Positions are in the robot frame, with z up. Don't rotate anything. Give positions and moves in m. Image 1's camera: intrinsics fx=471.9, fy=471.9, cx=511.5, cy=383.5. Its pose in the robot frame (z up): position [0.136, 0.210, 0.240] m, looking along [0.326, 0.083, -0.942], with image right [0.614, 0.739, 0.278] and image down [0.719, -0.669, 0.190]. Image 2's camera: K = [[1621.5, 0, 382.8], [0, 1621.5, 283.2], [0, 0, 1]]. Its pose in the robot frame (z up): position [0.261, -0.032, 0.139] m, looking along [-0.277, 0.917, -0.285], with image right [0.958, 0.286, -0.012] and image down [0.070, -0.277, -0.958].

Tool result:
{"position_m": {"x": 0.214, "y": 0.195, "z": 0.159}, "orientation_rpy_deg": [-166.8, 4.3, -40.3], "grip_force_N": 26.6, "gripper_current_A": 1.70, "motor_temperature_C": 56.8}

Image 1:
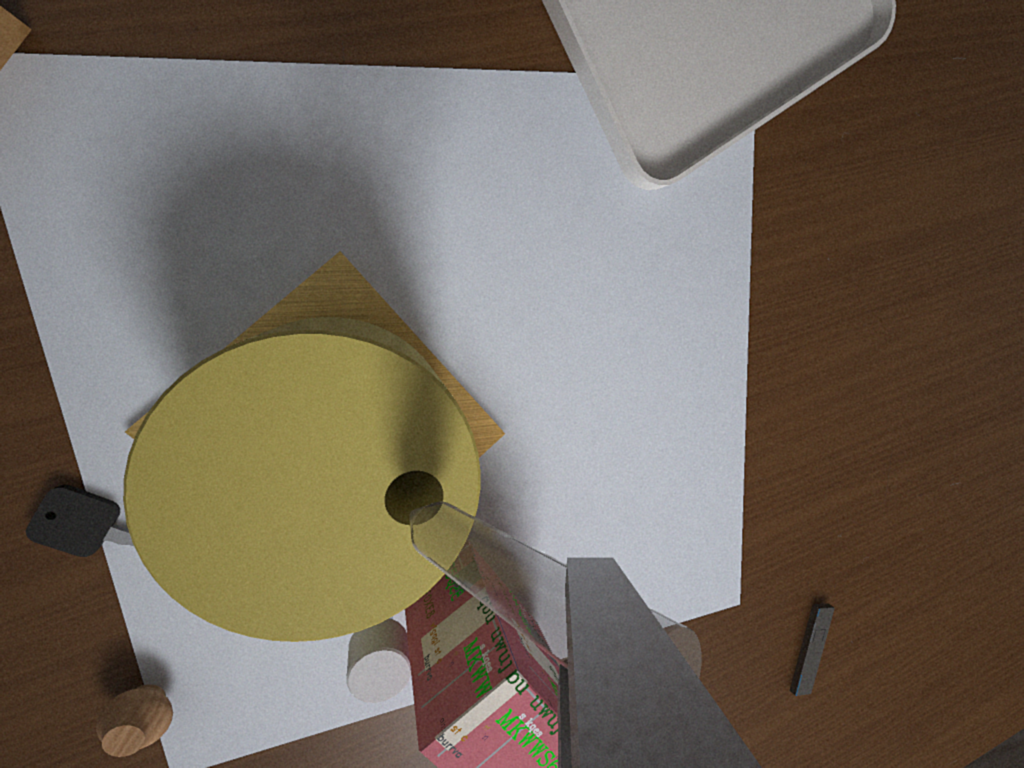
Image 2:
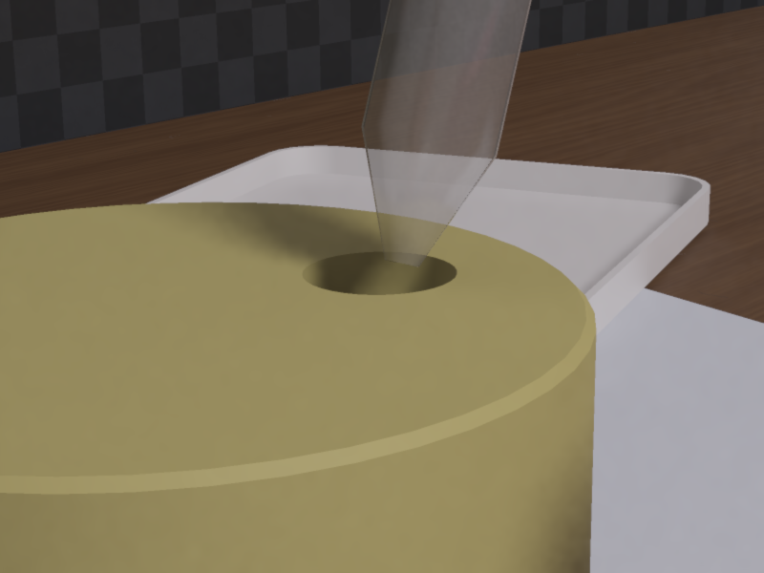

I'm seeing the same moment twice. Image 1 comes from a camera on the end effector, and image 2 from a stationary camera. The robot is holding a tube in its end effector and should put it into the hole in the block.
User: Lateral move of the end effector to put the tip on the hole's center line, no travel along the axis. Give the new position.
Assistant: {"x": 0.210, "y": 0.199, "z": 0.159}
